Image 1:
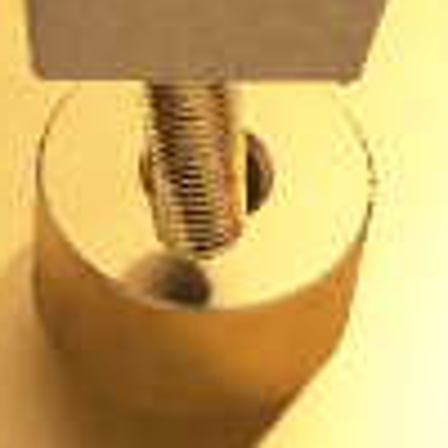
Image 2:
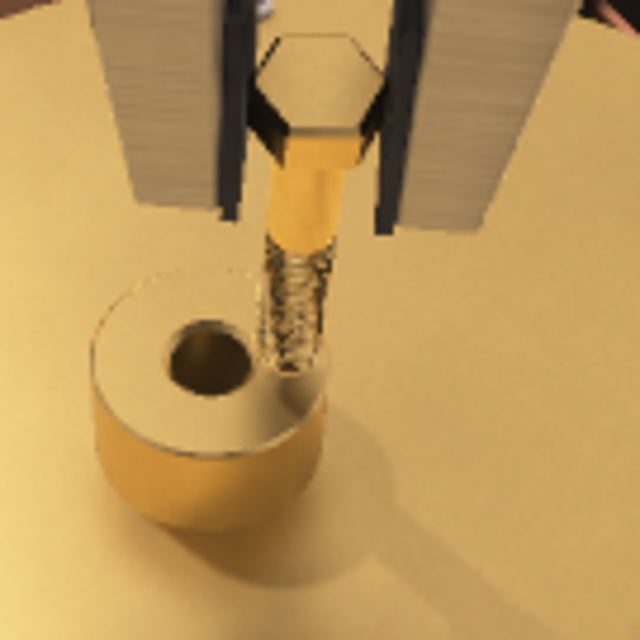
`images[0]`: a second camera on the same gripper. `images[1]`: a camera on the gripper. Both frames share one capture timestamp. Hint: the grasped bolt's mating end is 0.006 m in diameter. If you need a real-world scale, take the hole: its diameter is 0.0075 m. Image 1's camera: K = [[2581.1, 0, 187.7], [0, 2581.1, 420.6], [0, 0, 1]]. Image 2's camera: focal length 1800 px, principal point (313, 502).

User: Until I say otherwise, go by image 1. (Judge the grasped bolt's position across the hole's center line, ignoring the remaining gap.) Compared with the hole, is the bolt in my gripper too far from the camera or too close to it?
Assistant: It's too close to the camera.
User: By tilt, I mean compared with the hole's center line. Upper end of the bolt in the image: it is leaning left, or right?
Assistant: left
